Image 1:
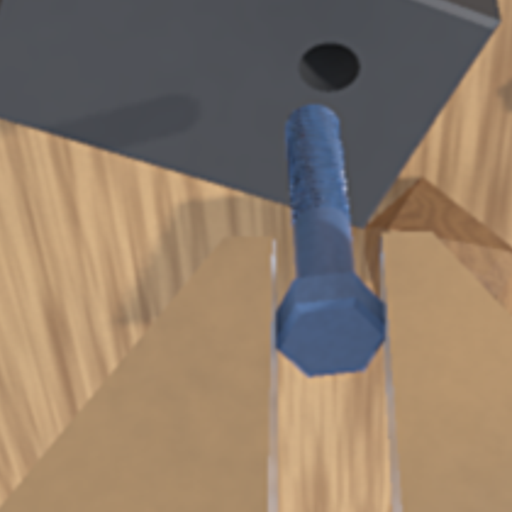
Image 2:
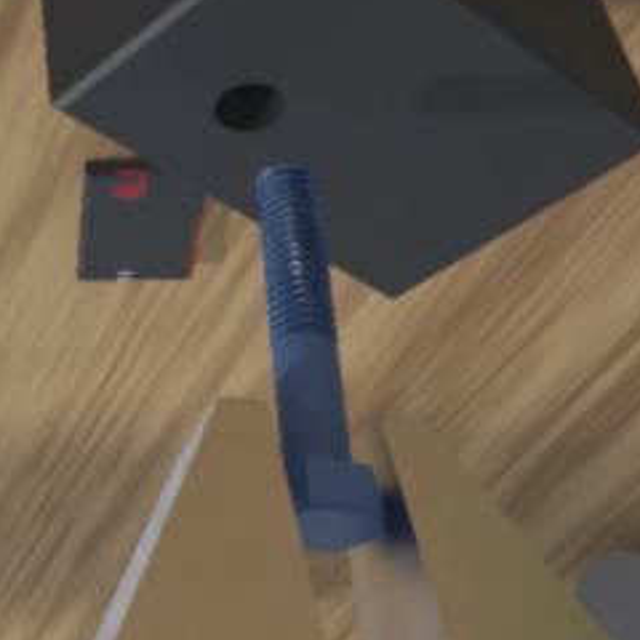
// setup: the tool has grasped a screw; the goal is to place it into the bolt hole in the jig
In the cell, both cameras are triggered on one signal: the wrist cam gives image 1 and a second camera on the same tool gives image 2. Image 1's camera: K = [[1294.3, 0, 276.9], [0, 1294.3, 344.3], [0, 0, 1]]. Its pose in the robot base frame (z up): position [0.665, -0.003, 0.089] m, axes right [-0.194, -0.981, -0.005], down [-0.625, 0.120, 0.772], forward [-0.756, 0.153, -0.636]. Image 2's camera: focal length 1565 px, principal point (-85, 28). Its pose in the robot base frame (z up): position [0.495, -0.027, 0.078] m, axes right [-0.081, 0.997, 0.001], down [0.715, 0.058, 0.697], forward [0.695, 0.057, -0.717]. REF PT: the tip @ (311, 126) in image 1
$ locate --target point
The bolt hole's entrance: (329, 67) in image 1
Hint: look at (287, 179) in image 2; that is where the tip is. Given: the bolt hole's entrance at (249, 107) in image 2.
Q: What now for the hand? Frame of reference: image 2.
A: Swing the screw's back end 5 deg to the right and 5 deg nearer to the camera, pivoting on its tip. Shift the screw 2 mm to the left and 1 mm nearer to the camera. Then guide it straight in.
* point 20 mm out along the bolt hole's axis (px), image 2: (291, 307)
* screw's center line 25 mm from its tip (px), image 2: (318, 479)
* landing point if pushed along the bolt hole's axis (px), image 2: (271, 107)
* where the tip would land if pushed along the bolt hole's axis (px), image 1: (311, 71)
